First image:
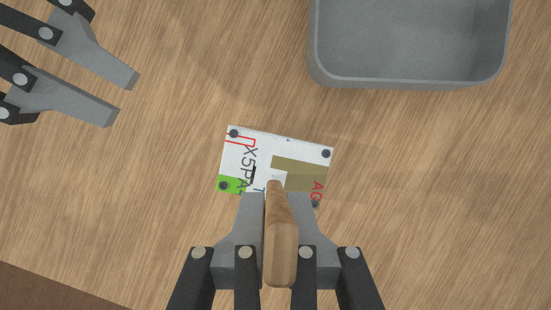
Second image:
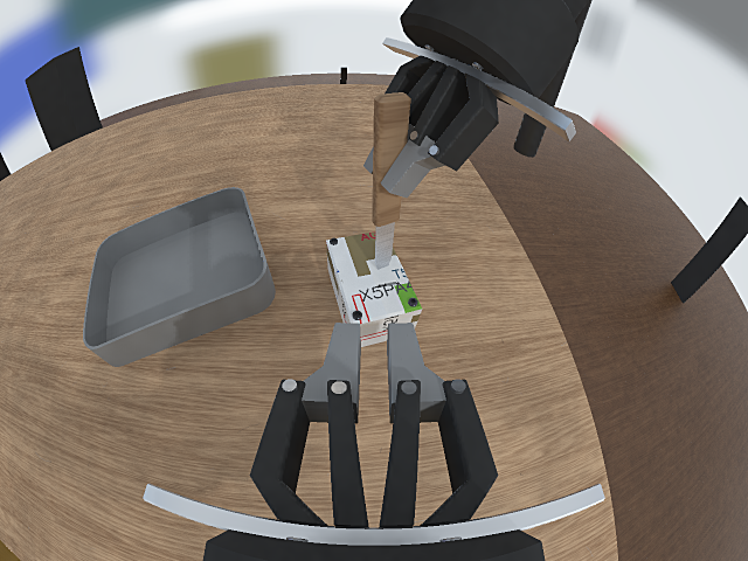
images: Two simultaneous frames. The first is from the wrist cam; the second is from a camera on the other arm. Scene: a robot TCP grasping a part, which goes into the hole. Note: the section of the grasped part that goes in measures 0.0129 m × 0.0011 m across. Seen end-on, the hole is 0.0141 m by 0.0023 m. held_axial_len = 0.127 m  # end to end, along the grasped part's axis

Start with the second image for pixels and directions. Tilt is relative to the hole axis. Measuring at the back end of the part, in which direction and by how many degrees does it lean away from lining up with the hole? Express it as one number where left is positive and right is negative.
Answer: +3°

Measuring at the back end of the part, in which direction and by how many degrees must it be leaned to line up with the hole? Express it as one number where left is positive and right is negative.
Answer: -3°

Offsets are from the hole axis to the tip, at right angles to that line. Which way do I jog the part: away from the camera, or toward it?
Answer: toward

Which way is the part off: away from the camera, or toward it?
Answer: away

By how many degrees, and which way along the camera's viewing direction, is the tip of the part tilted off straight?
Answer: 2° away from the camera

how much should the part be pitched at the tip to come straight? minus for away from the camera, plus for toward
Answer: +2°

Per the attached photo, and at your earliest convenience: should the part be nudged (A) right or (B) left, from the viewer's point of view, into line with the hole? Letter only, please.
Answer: A

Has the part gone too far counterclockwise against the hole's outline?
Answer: Yes

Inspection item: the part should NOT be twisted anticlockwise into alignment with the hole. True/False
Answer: True

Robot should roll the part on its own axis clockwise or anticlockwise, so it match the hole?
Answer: clockwise
